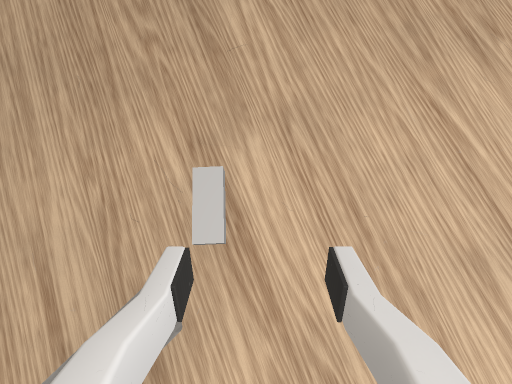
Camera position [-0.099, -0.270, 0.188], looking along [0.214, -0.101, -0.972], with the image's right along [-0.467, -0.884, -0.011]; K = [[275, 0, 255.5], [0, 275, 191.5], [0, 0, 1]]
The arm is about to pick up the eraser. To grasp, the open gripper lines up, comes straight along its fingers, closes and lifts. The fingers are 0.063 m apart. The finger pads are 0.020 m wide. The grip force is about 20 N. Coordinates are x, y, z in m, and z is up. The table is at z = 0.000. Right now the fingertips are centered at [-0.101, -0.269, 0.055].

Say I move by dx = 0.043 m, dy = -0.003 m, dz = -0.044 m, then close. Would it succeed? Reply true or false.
true

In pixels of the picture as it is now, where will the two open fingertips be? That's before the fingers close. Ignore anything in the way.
[183, 200] and [279, 200]

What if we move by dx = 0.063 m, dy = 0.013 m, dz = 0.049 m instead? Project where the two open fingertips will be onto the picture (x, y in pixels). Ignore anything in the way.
[46, 116] and [231, 115]

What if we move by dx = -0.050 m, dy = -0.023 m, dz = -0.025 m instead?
[281, 327] and [401, 328]

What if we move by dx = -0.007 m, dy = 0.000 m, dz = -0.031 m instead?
[210, 274] and [320, 274]

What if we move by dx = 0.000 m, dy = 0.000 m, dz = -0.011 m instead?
[196, 263] and [320, 263]

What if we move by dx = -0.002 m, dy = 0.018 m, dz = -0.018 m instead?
[169, 282] and [289, 282]

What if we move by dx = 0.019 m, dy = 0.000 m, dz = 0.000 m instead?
[175, 226] and [306, 226]
